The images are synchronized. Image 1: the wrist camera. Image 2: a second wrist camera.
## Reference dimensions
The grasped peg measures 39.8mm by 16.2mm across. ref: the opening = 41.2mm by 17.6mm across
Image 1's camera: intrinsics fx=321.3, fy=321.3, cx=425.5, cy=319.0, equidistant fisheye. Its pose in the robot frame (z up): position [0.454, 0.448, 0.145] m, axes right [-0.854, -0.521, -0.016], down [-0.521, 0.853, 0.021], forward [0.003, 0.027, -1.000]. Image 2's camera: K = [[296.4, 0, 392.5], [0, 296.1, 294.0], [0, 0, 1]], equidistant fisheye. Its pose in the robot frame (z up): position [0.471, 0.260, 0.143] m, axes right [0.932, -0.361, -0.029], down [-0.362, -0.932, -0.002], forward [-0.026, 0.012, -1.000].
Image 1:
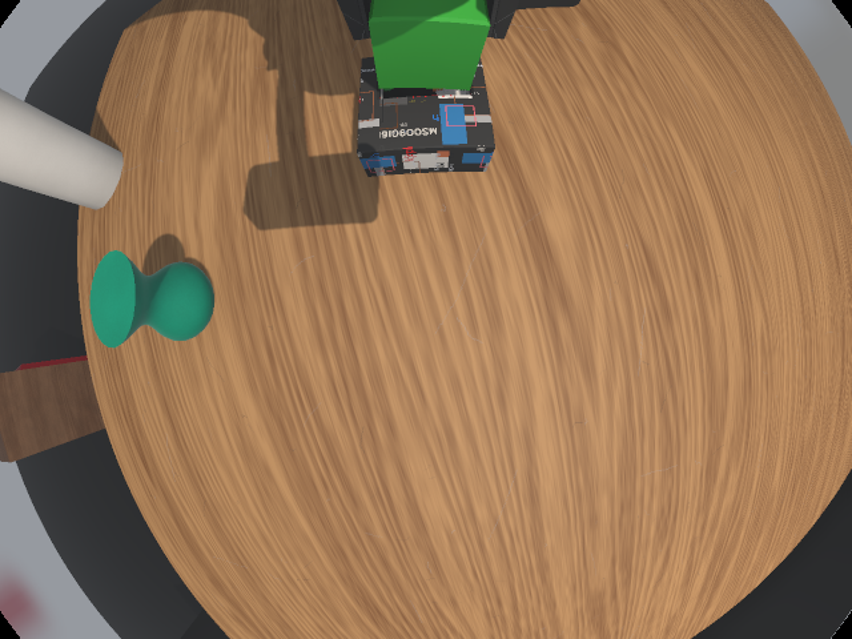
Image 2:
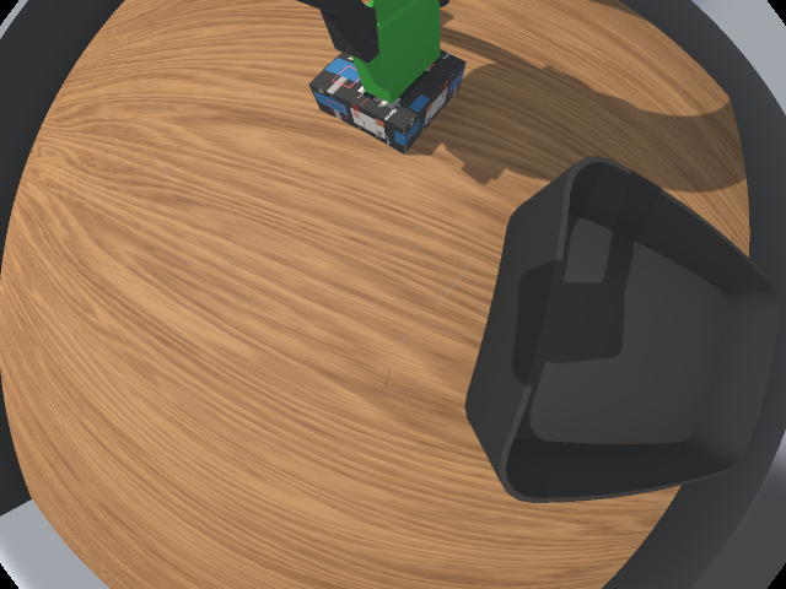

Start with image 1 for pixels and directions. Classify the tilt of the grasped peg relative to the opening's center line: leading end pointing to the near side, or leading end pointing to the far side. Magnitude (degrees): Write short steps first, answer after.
Leading end at (424, 76)
30 mm back along its center line: (427, 33)
If it were straight, that would be at (422, 29)
The difference has a component of 4.0 px to the near side
At about 1.5 px/mm, that's 4.0 / 1.5 = 2.7 mm
Its top leans asin(2.7 / 30) = 5° that way, so its leading end points to the far side
=> far side, 5°
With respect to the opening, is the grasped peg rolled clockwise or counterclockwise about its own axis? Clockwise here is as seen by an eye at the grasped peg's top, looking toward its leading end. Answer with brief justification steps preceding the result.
Across its leading end, its midline runs from (382, 76) to (465, 78)
Matched to the opening, that would run from (382, 77) to (465, 76)
So it's rolled about 2° clockwise
=> clockwise
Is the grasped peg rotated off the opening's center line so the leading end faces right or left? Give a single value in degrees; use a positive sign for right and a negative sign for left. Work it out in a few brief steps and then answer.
Leading end at (424, 76)
30 mm back along its center line: (427, 33)
If it were straight, that would be at (422, 29)
The difference has a component of 4.7 px right
At about 2.69 px/mm, that's 4.7 / 2.69 = 1.7 mm
Its top leans asin(1.7 / 30) = 3° that way, so its leading end points left
=> -3
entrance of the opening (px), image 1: (424, 80)
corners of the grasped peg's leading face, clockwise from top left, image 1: (383, 65), (465, 67), (466, 89), (381, 87)
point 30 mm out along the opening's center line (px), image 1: (423, 34)
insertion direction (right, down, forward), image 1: [0.02, -0.02, 1.00]
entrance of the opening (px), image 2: (401, 74)
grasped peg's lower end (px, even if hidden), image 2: (403, 73)
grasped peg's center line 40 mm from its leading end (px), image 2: (392, 11)
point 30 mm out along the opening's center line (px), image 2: (401, 31)
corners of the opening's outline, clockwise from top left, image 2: (361, 93), (409, 47), (438, 60), (392, 108)
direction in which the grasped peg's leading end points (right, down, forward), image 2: [0.13, 0.01, 0.99]
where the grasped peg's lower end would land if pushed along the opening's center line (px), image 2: (403, 75)
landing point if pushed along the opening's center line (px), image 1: (424, 78)
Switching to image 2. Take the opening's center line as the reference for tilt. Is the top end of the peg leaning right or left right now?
Left
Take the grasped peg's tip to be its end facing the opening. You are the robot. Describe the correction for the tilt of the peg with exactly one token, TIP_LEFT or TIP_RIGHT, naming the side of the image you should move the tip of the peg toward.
TIP_LEFT
